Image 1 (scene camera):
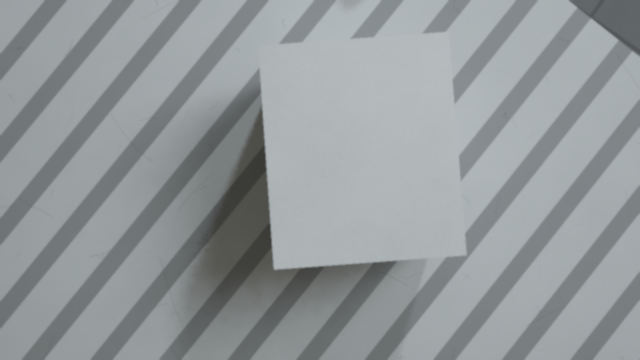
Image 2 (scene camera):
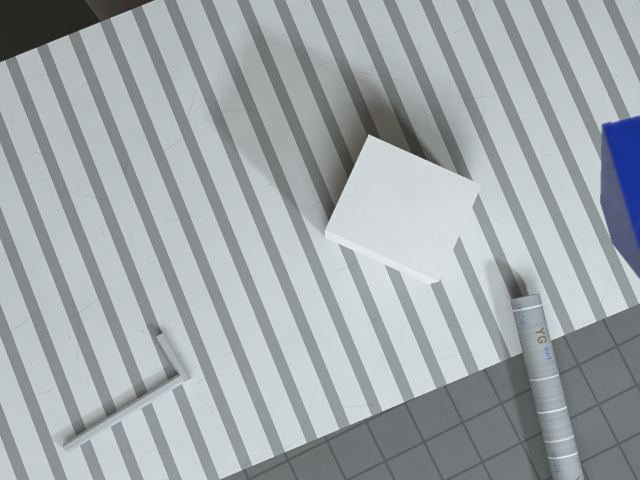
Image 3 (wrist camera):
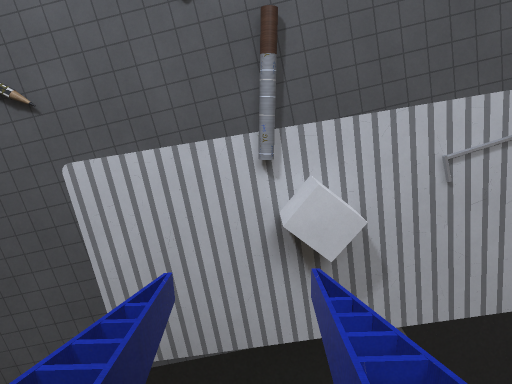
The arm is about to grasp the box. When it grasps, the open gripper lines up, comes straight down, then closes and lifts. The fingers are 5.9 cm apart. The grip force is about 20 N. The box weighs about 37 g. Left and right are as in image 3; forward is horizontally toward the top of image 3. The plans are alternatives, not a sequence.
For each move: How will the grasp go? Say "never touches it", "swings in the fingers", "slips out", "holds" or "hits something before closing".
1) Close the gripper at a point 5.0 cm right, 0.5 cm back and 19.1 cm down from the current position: hits something before closing
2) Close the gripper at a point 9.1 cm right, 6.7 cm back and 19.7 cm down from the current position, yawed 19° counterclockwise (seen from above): slips out
